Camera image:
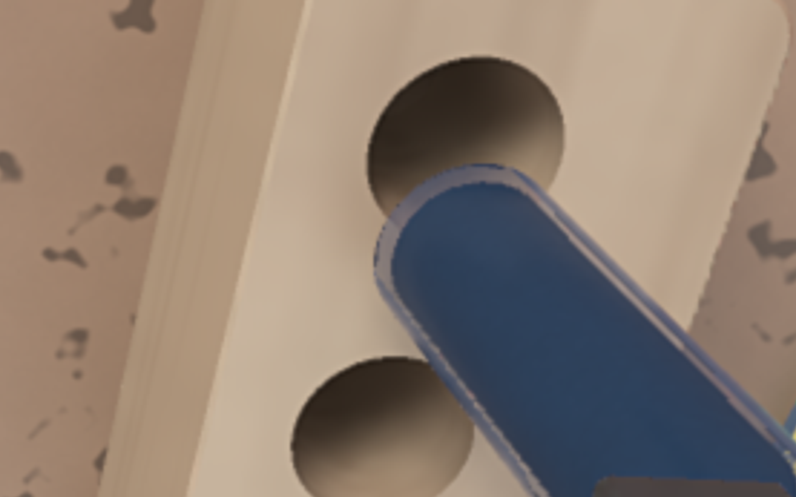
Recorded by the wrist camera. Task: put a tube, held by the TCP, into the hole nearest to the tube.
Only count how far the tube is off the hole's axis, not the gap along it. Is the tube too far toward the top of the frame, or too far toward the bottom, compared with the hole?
Too far toward the bottom

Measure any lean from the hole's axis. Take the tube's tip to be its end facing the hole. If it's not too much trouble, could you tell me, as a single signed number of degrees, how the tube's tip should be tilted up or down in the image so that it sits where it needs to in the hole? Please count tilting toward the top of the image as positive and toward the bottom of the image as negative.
-4°

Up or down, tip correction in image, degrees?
Down 4°

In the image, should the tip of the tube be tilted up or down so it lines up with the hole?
down

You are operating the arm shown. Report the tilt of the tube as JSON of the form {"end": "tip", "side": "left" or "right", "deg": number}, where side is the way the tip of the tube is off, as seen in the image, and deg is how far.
{"end": "tip", "side": "left", "deg": 6}
